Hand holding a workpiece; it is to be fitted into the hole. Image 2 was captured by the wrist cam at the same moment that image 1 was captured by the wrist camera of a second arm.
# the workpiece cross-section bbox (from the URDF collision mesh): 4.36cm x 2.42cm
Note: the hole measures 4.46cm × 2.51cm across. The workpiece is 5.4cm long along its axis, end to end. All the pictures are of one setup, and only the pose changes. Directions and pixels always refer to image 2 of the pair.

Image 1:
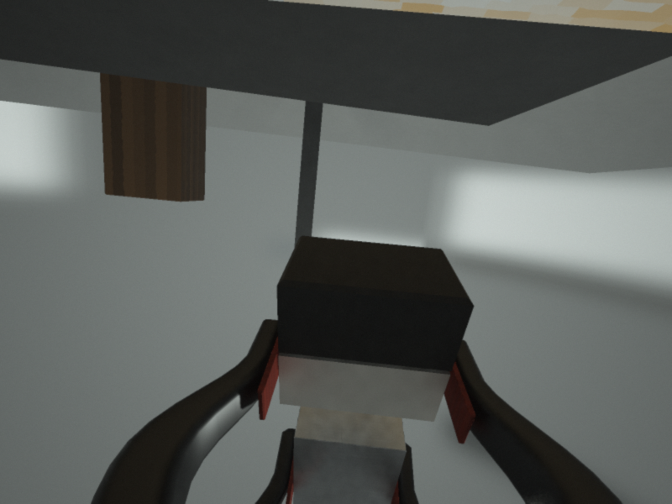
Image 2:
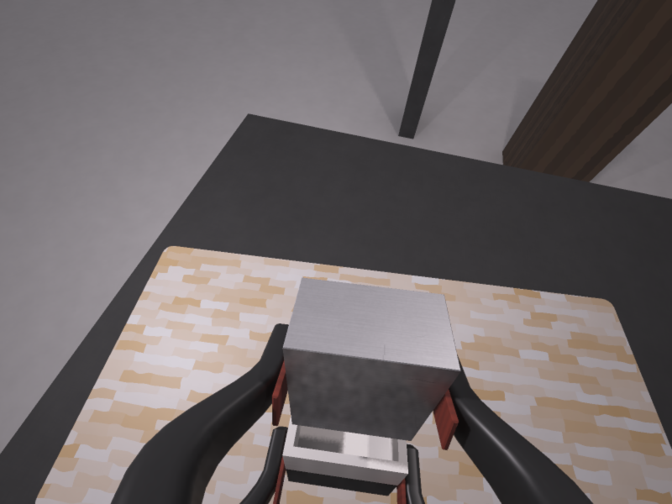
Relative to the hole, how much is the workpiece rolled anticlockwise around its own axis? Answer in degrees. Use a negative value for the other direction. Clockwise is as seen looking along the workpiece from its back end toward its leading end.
0
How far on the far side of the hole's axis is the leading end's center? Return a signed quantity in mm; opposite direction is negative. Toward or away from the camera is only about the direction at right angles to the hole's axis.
0.0
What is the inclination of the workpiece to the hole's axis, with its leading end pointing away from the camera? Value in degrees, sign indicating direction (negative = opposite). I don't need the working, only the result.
0
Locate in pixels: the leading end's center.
[353, 398]
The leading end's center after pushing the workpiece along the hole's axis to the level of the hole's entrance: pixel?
[347, 421]

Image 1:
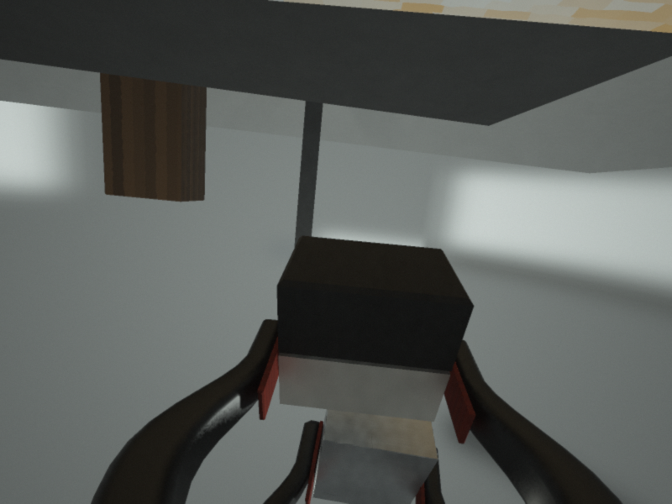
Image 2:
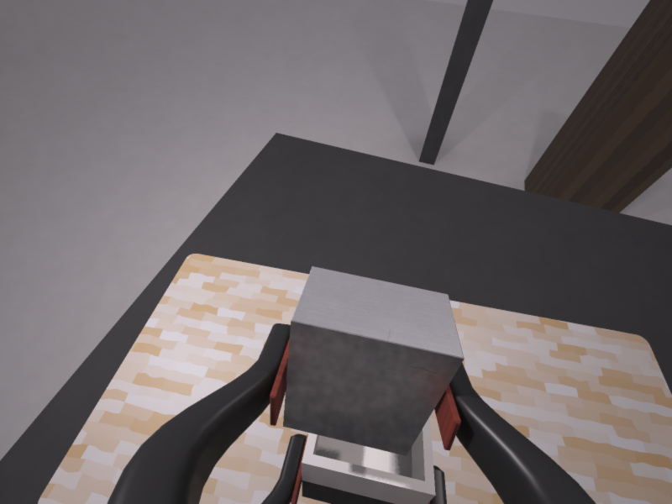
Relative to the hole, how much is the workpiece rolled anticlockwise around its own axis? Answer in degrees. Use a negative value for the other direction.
1
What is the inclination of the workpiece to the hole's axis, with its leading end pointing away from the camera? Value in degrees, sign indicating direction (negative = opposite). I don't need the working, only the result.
-5
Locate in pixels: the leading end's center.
[347, 407]
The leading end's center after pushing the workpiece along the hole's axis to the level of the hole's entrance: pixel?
[343, 431]
